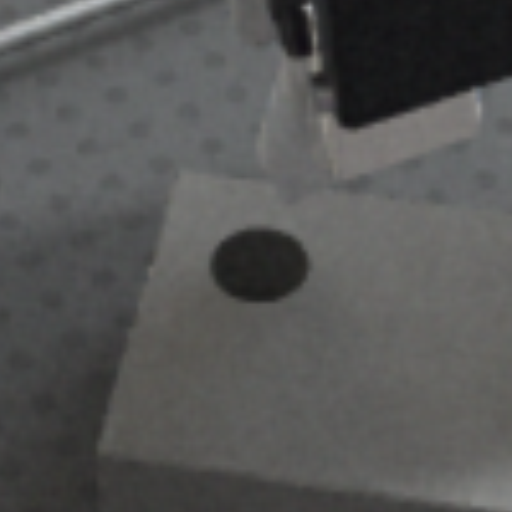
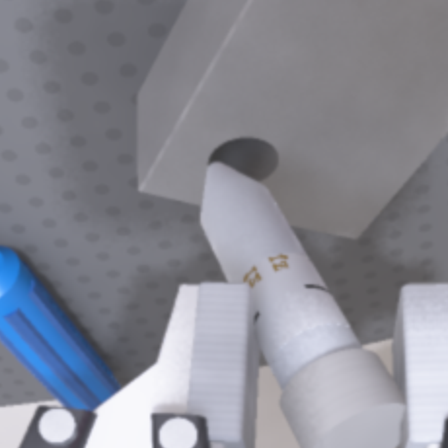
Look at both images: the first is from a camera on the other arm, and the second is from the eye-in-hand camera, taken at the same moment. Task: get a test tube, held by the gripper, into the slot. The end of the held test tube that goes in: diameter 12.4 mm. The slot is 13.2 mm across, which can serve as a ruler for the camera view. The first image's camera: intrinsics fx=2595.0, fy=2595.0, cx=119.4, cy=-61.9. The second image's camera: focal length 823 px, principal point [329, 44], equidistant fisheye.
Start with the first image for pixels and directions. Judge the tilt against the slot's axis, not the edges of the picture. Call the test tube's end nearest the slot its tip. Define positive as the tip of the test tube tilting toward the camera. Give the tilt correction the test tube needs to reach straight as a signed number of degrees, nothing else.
11.5
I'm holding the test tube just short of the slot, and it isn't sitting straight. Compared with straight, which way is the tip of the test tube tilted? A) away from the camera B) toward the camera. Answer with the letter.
A
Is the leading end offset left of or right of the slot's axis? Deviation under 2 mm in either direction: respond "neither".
Right
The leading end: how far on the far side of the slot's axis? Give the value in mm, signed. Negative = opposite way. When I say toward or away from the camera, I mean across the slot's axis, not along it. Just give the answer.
7
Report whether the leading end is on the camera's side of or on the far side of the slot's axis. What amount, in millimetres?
Far side, 7 mm
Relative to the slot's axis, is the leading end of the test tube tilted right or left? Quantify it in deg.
Left, 11.0°
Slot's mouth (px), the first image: [259, 264]
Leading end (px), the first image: [288, 194]
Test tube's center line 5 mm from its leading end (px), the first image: [295, 174]
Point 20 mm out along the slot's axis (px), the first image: [255, 161]
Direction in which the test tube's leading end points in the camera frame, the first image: [-0.12, 0.59, 0.80]
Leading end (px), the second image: [215, 169]
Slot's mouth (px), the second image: [243, 162]
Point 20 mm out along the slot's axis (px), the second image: [256, 249]
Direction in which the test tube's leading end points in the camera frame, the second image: [-0.41, -0.49, 0.77]
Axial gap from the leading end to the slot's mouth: 6 mm
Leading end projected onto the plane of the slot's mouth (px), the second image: [212, 143]
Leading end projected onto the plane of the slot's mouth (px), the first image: [289, 225]
